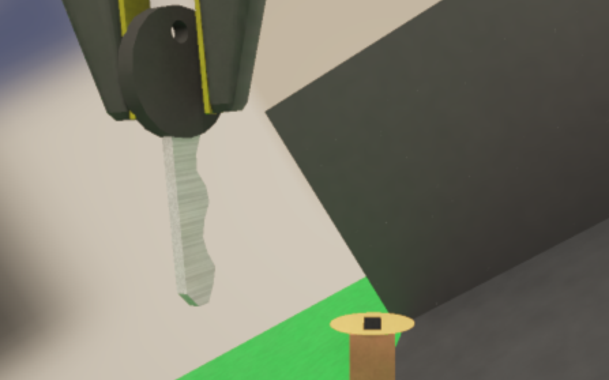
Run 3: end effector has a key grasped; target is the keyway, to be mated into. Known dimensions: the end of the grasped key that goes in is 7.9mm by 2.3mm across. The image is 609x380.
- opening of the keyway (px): [372, 323]
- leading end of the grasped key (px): [199, 304]
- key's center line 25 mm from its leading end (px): [185, 165]
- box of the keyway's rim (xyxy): [363, 316, 381, 330]
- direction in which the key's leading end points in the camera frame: [0.08, 1.00, 0.05]
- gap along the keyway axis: 0.08 cm
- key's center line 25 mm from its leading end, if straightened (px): [198, 164]
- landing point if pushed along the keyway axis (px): [199, 308]

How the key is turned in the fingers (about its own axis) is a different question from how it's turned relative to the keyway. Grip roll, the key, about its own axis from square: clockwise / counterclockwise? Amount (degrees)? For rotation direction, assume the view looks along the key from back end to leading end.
29.5° clockwise

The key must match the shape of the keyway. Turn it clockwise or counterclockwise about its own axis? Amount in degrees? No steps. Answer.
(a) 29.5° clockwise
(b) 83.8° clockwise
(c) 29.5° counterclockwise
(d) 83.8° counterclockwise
c

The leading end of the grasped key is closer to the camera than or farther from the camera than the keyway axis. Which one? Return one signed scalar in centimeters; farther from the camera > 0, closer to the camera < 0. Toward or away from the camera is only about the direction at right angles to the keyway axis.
1.45

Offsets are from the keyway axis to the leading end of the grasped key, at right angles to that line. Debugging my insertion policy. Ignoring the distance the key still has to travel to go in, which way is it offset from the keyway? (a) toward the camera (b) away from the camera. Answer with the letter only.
b

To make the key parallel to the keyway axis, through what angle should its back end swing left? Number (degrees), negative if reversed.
-5.0

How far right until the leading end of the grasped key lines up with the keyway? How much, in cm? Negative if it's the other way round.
2.94

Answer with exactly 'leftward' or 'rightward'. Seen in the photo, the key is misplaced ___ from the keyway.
leftward
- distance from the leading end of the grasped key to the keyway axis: 3.28 cm
